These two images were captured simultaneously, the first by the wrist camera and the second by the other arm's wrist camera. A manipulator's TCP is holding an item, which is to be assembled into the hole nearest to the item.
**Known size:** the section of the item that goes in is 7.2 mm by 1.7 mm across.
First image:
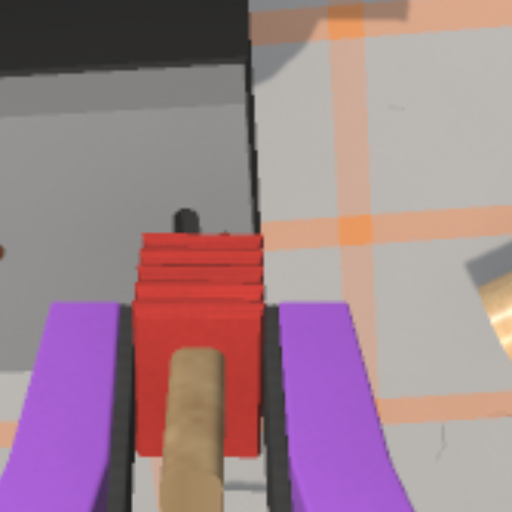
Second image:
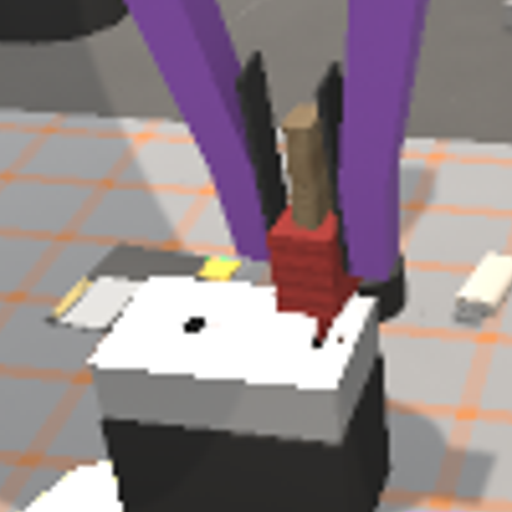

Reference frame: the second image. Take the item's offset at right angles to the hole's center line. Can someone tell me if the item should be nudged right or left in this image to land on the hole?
It should be nudged left.
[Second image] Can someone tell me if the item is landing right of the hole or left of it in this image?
It's landing right of it.
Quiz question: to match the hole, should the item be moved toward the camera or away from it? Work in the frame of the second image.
Away from it
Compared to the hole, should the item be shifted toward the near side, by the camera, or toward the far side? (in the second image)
Toward the far side, 2 mm.
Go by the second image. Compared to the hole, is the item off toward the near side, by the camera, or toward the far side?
Toward the near side, 2 mm.
